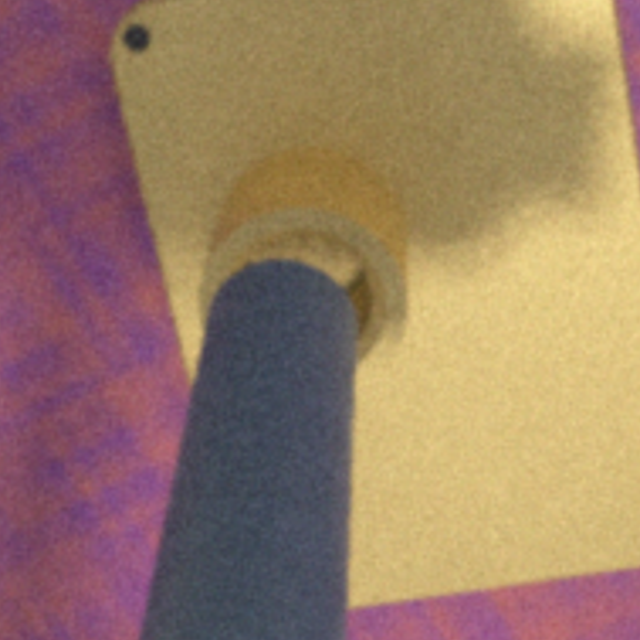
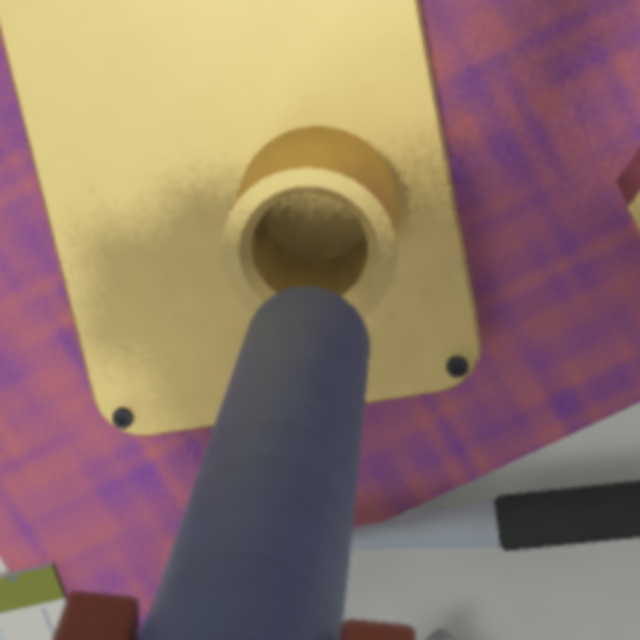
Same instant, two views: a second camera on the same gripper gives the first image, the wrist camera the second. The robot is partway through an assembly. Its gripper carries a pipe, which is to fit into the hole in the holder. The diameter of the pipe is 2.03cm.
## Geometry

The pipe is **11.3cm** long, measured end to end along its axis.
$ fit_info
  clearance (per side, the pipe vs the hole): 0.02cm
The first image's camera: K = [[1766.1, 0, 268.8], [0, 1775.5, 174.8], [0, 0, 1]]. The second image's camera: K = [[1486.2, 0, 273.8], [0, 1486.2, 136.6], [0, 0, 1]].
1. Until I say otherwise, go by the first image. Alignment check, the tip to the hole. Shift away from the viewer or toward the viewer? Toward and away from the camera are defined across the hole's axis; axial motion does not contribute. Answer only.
away
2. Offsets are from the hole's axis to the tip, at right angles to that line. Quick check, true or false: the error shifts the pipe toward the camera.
True
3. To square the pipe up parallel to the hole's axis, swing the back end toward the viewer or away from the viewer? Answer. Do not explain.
toward
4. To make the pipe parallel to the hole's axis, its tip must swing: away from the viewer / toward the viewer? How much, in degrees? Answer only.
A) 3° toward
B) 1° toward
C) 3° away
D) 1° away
C
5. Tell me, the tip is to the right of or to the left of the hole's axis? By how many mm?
2.4 mm left
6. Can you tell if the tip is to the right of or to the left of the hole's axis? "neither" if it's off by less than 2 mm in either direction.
left
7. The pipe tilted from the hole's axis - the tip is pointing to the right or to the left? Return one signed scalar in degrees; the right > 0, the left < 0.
-1
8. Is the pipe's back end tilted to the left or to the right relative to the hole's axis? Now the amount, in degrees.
1° right
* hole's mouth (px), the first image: (302, 307)
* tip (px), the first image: (281, 328)
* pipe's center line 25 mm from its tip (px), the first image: (270, 422)
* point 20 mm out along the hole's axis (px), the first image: (294, 364)
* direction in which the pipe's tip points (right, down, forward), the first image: [0.06, -0.37, 0.93]
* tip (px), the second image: (307, 346)
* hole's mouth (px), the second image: (308, 253)
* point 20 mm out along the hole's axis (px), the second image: (301, 294)
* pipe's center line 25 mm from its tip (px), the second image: (294, 406)
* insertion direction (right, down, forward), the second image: [0.09, -0.26, 0.96]
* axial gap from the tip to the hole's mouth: 24.3 mm
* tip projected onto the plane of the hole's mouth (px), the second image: (316, 291)
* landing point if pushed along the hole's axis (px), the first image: (293, 261)
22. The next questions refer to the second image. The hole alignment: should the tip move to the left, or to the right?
left
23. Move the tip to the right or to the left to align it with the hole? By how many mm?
2.5 mm left
